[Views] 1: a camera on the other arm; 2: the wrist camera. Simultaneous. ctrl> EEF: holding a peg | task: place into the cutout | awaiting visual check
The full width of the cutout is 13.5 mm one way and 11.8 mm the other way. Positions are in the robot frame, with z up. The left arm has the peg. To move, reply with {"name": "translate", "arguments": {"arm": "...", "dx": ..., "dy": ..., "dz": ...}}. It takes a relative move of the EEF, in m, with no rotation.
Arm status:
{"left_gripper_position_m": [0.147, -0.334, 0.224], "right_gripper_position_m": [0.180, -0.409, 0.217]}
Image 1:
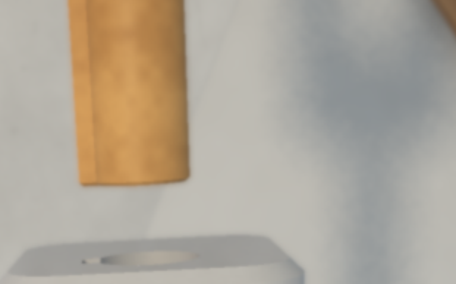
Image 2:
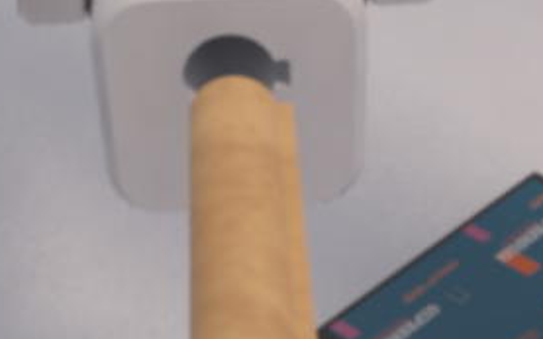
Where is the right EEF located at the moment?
[0.180, -0.409, 0.217]
